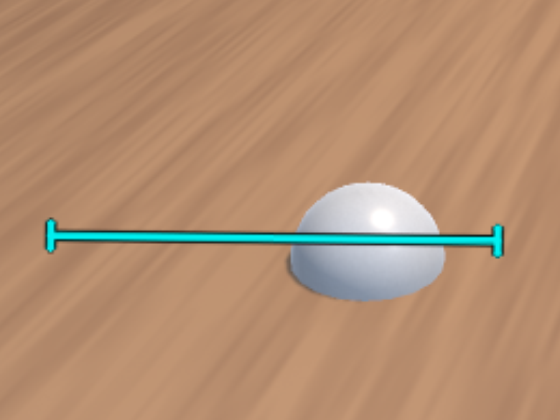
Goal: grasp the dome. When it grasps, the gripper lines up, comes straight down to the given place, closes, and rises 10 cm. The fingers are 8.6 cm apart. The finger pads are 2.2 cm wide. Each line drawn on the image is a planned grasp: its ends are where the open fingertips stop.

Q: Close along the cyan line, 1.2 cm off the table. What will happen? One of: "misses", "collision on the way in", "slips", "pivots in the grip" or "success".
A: slips
